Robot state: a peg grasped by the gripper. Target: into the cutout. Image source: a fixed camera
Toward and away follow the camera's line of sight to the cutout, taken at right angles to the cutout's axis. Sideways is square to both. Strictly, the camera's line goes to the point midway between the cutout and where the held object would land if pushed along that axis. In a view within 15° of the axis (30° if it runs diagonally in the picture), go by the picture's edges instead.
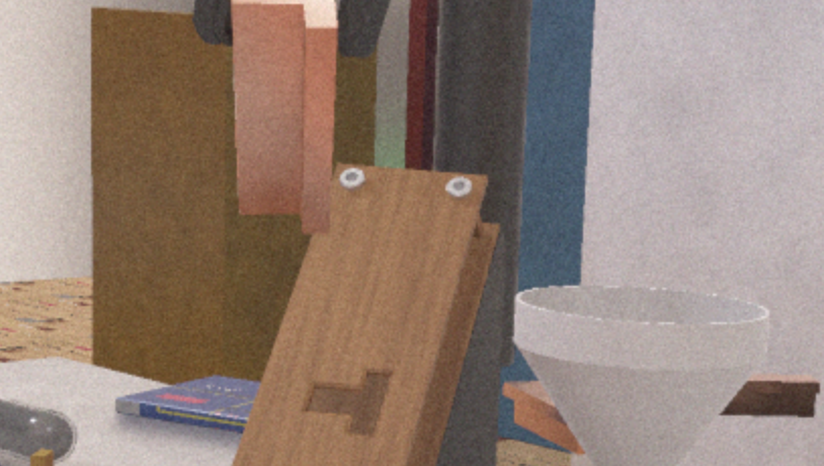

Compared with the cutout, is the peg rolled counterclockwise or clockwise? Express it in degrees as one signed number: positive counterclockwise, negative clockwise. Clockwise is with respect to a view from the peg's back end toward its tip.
19

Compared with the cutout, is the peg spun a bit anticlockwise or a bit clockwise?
anticlockwise

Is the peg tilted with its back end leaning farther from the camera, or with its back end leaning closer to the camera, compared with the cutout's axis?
closer

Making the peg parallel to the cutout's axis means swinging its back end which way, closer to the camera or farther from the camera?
farther

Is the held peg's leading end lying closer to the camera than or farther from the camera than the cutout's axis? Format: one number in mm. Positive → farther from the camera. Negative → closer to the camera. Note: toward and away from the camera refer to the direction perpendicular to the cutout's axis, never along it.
-2

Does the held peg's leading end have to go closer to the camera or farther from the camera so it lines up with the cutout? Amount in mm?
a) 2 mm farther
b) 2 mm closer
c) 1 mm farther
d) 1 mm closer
a

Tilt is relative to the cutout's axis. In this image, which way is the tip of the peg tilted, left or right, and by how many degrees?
Left, 13 degrees
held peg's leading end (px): (282, 201)
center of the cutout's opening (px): (345, 399)
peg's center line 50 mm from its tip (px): (282, 14)
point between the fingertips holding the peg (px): (282, 44)
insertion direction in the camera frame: [0.00, 0.55, 0.84]
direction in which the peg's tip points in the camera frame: [-0.26, 0.52, 0.82]
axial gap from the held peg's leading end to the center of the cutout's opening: 69 mm
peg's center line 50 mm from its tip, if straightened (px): (201, 4)
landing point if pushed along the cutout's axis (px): (364, 400)
